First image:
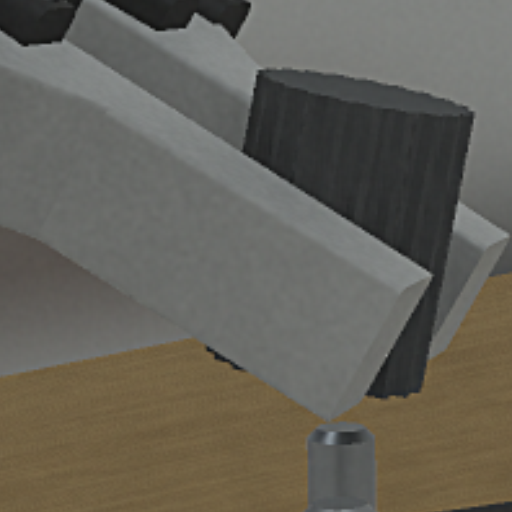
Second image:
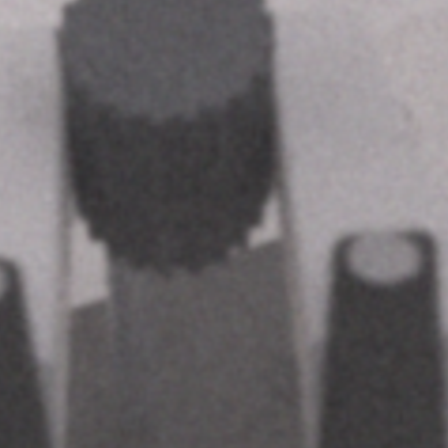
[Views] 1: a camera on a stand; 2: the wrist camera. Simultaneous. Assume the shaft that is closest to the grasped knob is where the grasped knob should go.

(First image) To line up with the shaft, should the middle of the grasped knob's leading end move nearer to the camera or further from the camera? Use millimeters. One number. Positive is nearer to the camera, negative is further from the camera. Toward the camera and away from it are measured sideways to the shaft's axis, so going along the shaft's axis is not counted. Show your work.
The first image: leading end at (313,366), shaft at (340,427)
The second image: leading end at (173,188), shaft at (131,202)
Let g be the gap along the axis, d the offset away from the first image's camera, and s the offset to the right in the first image
s ≈ -1.9 mm
In the first image it looks 4.4 mm out along the axis: 0.98 g + 0.21 d = 4.4
In the second image it looks 3.5 mm across the axis (right is positive): -0.95 d - 0.3 s = 3.5
Solving: g = 5.2 mm, d = -3.1 mm
Final answer: -3.1
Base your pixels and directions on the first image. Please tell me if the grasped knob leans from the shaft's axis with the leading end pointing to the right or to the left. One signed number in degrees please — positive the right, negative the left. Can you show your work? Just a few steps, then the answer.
Leading end at (313,366)
20 mm back along its center line: (364,100)
If it were straight, that would be at (308,95)
The difference has a component of 55.3 px to the right
At about 13.6 px/mm, that's 55.3 / 13.6 = 4.1 mm
Its rear end leans asin(4.1 / 20) = 12° that way, so its leading end points to the left
Final answer: -12
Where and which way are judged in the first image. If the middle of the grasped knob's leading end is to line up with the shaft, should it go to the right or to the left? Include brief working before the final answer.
Leading end at (313,366), shaft at (340,427)
Gap along the axis ≈ 5.2 mm
Pushed straight on, it lands at (315,436)
Its miss has a component of 26.0 px to the left
Scale that way ≈ 13.46 px/mm
Offset = 26.0 / 13.46 = 1.9 mm
Final answer: right
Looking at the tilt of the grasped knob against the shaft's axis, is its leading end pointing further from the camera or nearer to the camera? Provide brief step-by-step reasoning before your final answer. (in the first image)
If it were straight, the grasped knob would be seen about 79° from end-on
It's seen about 78° from end-on
Its rear end leans 79 - 78 = 1° nearer to the camera, so its leading end points further from the camera
Final answer: further
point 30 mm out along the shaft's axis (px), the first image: (333,26)
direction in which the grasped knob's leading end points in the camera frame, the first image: [-0.18, 0.98, 0.04]
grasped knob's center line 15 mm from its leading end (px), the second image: (168,77)
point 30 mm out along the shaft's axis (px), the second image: (128,43)
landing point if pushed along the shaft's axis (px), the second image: (172,211)
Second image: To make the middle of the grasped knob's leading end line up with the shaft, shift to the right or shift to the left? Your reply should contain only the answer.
left
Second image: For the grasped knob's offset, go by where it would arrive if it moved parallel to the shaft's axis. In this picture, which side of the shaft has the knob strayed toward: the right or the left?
It has strayed toward the right.
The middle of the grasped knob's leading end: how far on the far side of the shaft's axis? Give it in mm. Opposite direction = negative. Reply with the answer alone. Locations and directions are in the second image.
-0.8
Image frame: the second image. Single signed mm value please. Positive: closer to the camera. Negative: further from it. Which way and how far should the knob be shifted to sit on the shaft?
-0.8
